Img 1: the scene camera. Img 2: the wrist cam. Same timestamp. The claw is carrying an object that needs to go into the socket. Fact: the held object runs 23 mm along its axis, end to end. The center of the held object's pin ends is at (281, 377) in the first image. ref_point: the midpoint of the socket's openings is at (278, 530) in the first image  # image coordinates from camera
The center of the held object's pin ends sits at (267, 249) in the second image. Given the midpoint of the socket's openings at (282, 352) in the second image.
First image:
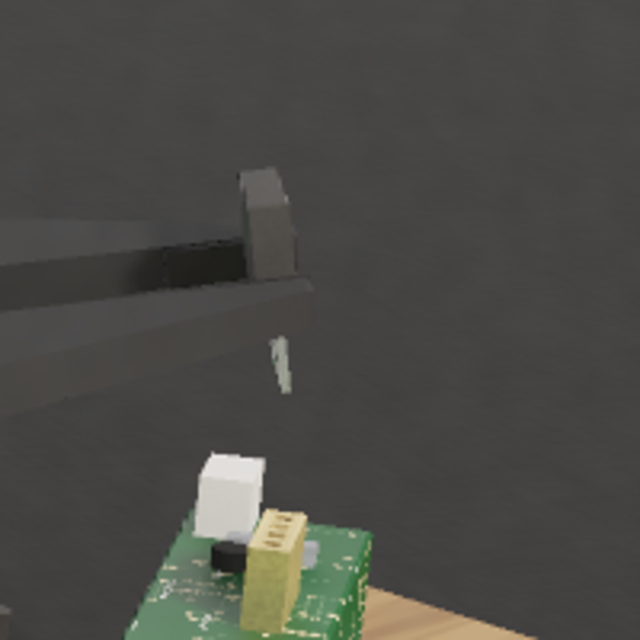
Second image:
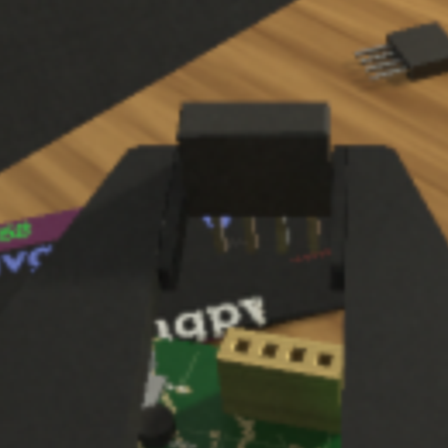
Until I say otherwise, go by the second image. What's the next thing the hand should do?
Tilt the object's rear end 12 degrees to the far side, pivoting on its leading end. Twist it 13 degrees clockwise, as seen from its rear end. Shift the object 0.5 mm right and 1.4 mm to the far side. Then guide it straight in.
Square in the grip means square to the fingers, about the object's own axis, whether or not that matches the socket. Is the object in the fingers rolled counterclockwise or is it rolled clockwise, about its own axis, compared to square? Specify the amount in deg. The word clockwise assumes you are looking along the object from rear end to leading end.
Counterclockwise, 1 degree
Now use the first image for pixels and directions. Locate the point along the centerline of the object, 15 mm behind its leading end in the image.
(269, 252)
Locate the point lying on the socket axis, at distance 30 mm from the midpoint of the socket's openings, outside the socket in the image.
(305, 280)
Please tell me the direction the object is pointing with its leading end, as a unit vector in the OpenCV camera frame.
[0.16, 0.91, 0.37]
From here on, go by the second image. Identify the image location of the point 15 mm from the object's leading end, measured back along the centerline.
(258, 165)
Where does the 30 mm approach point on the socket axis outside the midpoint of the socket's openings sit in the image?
(264, 159)
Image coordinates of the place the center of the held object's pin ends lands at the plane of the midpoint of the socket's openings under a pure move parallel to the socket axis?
(278, 362)
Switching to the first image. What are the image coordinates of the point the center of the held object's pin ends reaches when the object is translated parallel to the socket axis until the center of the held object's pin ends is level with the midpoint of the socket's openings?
(264, 529)
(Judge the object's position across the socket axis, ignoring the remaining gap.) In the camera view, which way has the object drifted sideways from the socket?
To the left
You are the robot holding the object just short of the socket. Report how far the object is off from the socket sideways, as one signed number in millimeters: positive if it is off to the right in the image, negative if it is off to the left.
-1.5 mm
